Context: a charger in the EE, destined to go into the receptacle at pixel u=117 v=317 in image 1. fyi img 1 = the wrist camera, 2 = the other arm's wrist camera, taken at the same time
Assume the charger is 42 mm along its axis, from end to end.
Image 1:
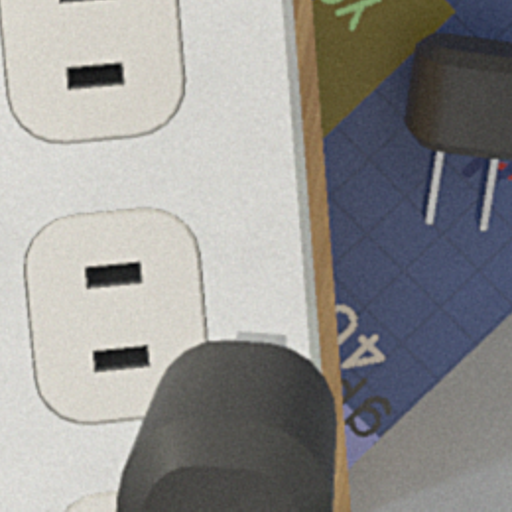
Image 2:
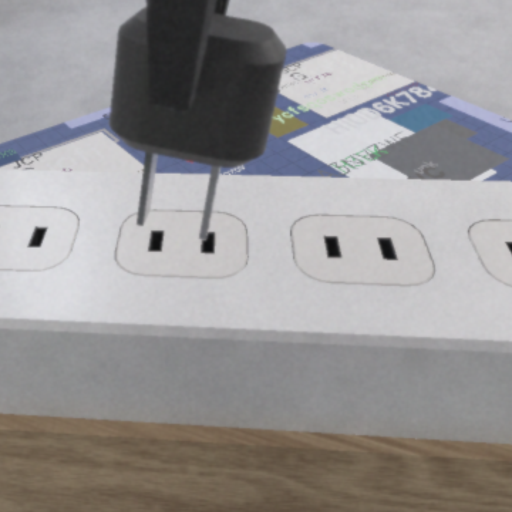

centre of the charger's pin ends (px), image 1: (259, 388)
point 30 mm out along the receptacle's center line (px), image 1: (90, 451)
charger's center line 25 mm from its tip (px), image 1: (237, 497)
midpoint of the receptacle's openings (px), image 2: (182, 241)
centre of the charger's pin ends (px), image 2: (173, 225)
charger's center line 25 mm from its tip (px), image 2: (191, 112)
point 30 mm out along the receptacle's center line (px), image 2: (180, 135)
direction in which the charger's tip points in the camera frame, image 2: [-0.12, 0.89, 0.45]
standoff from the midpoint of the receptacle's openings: 2.08 cm
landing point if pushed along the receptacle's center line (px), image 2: (175, 301)
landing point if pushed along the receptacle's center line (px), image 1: (256, 304)
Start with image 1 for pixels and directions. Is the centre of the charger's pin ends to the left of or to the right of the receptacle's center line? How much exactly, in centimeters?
right, 2.02 cm
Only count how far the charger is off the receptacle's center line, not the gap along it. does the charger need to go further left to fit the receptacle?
yes
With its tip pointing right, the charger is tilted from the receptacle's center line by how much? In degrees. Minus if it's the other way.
7
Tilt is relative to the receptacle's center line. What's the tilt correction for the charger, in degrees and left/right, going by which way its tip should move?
7° left
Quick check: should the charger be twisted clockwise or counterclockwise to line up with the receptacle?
counterclockwise
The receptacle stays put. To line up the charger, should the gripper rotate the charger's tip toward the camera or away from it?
Rotate the tip 7° toward the camera.
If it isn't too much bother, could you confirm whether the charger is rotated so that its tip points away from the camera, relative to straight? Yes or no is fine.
Yes
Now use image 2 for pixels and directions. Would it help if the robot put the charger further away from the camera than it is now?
Yes
